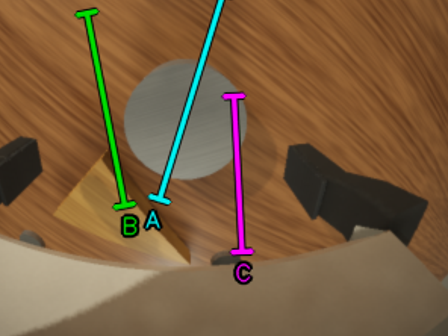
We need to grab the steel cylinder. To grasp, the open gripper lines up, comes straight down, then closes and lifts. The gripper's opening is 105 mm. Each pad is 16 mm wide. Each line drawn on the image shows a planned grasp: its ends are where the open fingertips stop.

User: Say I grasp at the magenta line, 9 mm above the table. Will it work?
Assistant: No
